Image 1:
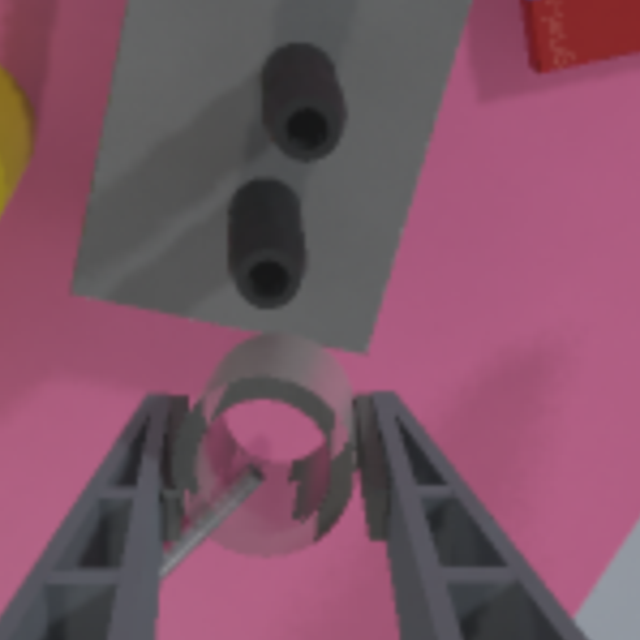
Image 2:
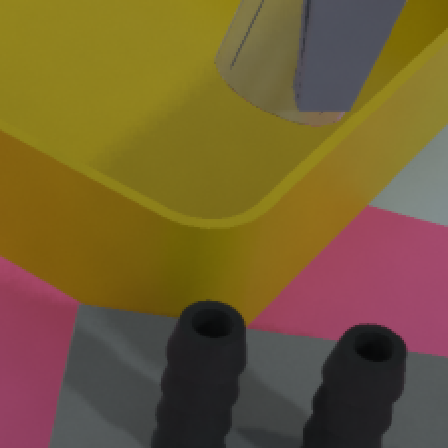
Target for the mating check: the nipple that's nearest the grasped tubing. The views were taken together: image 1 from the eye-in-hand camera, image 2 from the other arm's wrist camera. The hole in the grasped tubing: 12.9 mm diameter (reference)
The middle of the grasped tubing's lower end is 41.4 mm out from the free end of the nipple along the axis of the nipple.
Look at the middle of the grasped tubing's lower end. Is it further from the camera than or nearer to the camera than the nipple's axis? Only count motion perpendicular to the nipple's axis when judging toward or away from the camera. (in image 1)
nearer
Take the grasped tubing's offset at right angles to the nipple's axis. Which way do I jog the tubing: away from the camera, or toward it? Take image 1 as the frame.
away
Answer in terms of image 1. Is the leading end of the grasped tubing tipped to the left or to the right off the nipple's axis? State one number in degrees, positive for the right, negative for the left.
+4
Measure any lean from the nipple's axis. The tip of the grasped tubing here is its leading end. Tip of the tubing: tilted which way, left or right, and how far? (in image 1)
4° to the right
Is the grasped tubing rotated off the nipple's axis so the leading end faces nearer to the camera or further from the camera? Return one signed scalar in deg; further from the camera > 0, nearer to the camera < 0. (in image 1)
+17
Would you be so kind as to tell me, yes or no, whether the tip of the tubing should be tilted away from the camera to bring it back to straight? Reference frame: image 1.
No
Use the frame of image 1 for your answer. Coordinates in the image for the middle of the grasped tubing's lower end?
(279, 406)
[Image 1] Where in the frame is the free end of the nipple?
(268, 279)
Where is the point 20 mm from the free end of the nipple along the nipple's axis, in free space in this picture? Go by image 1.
(271, 340)
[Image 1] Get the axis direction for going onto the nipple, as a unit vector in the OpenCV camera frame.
[0.01, -0.35, 0.94]
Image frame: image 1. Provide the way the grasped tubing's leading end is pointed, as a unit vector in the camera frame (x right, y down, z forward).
[0.09, -0.06, 0.99]
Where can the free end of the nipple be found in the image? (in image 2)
(212, 323)
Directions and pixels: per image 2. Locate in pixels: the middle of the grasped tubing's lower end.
(278, 85)
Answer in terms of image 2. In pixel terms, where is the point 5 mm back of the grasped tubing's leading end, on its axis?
(297, 49)
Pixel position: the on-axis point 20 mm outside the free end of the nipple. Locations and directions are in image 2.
(233, 218)
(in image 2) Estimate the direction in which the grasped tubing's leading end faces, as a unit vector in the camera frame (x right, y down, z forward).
[-0.31, 0.66, 0.68]
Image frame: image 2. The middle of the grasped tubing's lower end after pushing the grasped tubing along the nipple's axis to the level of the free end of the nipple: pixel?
(227, 325)
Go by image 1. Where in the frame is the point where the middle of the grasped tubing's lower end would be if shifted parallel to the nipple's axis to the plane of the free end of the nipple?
(271, 266)
